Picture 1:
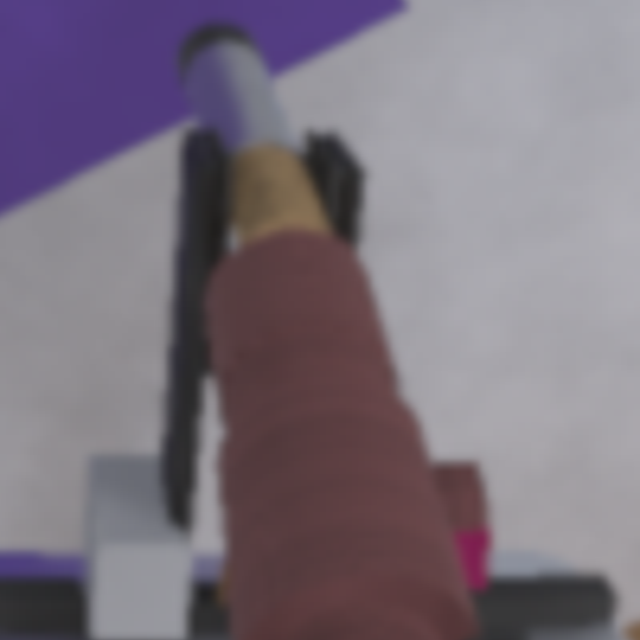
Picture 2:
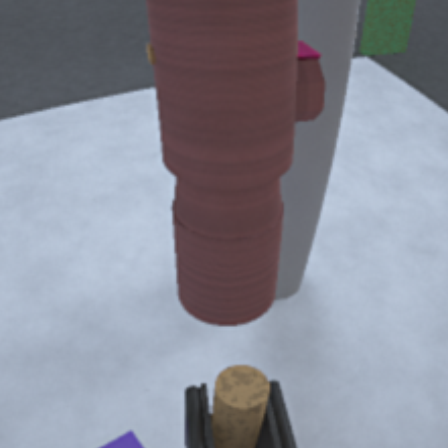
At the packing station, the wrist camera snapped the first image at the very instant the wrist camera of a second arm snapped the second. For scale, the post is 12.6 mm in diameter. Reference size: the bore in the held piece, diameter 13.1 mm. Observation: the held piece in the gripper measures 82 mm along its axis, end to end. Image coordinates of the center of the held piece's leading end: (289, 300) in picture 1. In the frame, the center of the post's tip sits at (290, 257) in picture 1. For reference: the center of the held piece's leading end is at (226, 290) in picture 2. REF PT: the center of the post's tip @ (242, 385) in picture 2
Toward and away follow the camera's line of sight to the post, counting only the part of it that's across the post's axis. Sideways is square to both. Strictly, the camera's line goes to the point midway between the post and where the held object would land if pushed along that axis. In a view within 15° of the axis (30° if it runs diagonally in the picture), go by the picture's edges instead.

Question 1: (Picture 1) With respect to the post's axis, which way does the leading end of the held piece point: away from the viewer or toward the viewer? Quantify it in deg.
1.2° toward

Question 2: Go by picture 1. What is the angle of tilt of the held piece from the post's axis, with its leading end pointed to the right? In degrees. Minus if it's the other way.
+3.8

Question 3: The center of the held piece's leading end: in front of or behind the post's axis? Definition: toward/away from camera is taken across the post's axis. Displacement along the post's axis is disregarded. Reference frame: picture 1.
in front

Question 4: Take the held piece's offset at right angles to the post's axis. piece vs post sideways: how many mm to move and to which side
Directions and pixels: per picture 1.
1.9 mm, right
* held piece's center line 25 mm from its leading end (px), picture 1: (314, 424)
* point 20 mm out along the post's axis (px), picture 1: (316, 332)
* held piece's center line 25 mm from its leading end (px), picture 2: (227, 185)
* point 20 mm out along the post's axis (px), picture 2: (252, 323)
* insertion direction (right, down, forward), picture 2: [0.08, 0.81, 0.58]
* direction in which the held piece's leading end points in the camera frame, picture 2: [0.13, 0.78, 0.61]
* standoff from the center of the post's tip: 23.3 mm
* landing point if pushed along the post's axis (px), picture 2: (219, 365)
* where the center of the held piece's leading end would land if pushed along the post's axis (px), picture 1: (260, 214)

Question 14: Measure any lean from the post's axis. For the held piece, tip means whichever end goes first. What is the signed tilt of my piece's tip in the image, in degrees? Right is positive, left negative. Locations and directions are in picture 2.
2.4°

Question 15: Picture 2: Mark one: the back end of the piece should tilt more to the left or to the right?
right

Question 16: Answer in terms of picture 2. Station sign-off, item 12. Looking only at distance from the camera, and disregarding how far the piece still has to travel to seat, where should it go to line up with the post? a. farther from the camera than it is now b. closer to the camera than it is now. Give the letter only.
b
